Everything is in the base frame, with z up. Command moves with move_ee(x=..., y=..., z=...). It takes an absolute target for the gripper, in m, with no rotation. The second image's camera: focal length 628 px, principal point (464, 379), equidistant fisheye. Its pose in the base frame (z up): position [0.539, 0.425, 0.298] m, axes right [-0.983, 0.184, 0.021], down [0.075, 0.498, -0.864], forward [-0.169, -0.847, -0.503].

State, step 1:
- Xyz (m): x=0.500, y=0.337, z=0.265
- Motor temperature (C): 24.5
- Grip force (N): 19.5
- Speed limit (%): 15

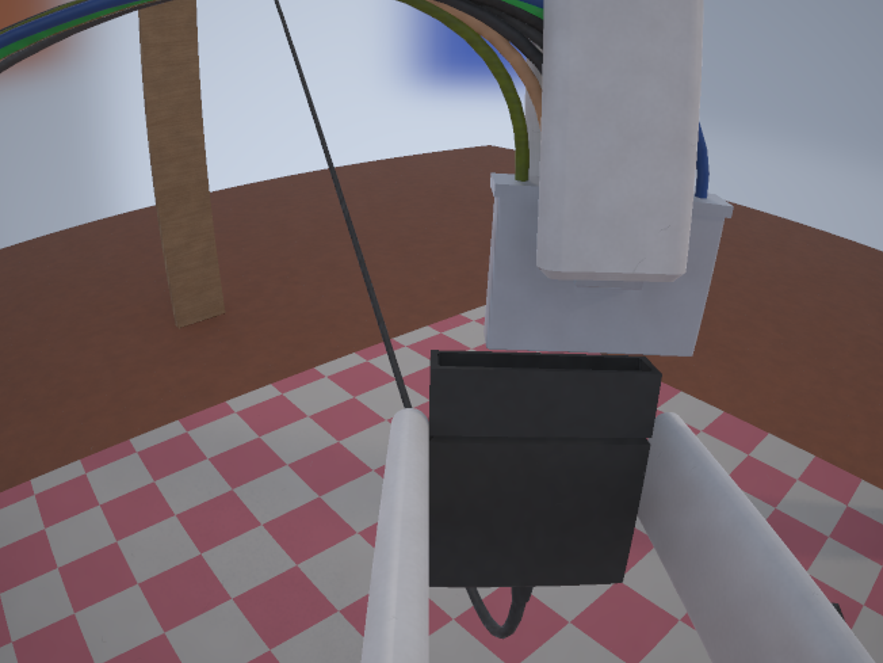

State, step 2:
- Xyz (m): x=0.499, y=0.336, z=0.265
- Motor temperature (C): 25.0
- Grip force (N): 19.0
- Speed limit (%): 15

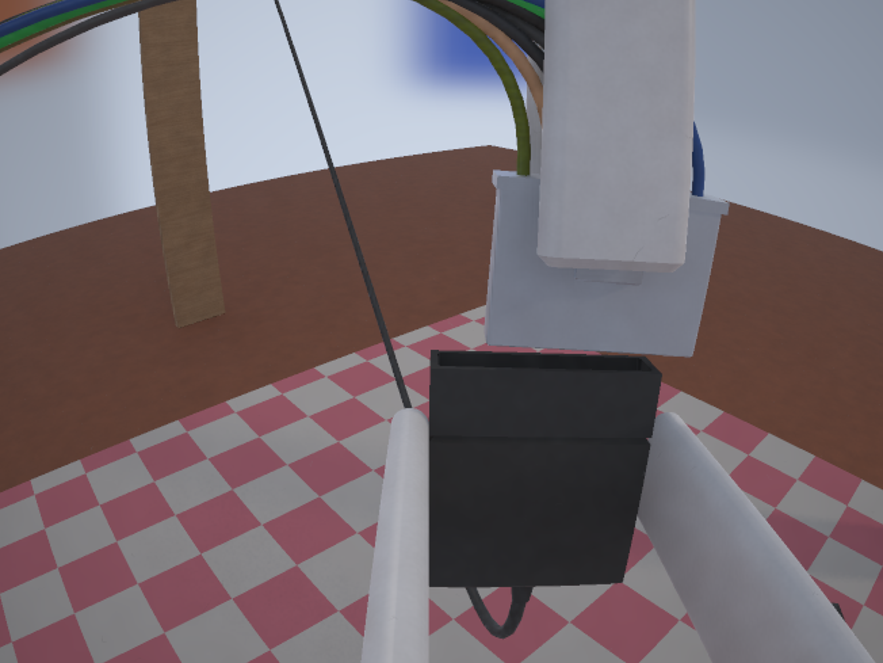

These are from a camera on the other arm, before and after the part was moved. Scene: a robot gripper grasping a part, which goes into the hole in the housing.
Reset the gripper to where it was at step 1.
move_ee(x=0.500, y=0.337, z=0.265)
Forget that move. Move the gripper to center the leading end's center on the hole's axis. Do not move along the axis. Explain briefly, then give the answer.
Now at x=0.499, y=0.336, z=0.265
Move by x=0.007, y=-0.001, z=0.000
x: 0.499 + 0.007 = 0.506
y: 0.336 - 0.001 = 0.335
z: 0.265 + 0.000 = 0.265
Final answer: move_ee(x=0.506, y=0.335, z=0.265)
